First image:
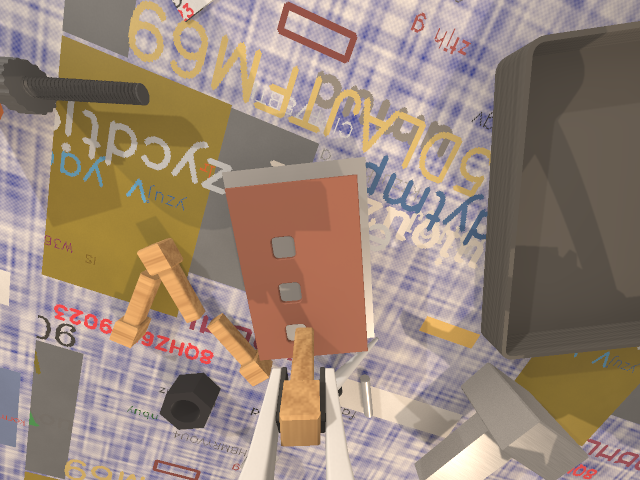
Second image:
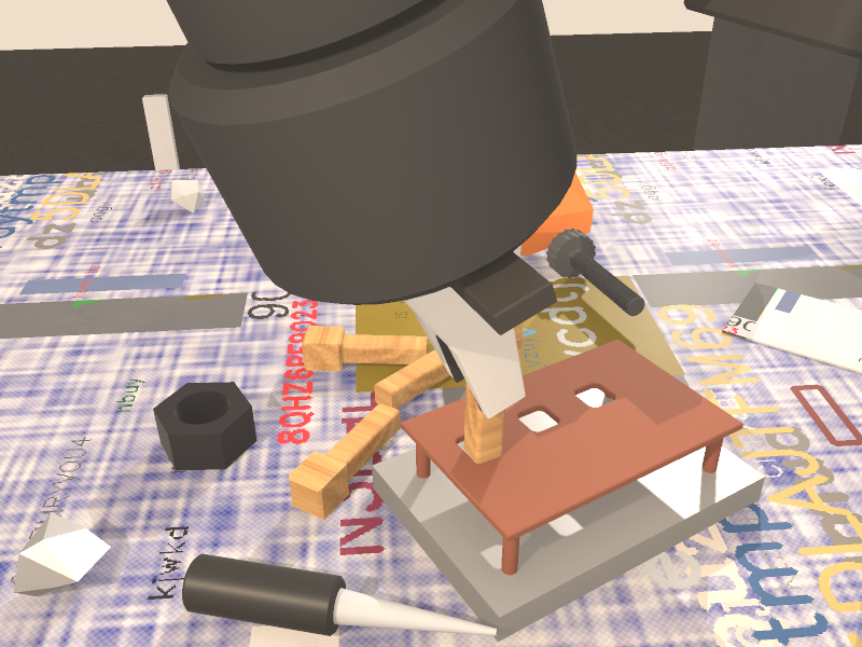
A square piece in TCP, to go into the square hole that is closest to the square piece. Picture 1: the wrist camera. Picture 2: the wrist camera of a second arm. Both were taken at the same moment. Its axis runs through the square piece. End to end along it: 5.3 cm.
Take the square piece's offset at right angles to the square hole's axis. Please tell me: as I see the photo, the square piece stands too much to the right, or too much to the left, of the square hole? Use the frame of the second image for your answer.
Too much to the right

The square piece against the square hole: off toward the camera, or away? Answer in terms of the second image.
toward the camera

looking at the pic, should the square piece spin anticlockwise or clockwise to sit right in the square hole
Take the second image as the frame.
anticlockwise

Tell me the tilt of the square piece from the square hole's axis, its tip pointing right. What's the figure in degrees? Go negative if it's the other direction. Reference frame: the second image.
-1
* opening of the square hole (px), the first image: (296, 333)
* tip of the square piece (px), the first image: (304, 335)
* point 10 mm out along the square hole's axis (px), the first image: (294, 346)
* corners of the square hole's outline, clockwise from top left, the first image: (284, 325), (305, 324), (307, 341), (287, 343)
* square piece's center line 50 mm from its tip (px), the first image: (300, 424)
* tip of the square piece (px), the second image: (482, 451)
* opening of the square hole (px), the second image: (477, 443)
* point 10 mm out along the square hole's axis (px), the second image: (478, 418)
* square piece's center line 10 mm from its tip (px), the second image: (484, 427)
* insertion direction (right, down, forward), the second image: [0.01, 0.85, 0.53]
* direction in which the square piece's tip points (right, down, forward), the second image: [-0.01, 0.84, 0.55]
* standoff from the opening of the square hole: 0.3 mm
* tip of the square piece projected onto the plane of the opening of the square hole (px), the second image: (482, 451)
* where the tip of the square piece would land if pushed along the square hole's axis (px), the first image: (304, 334)
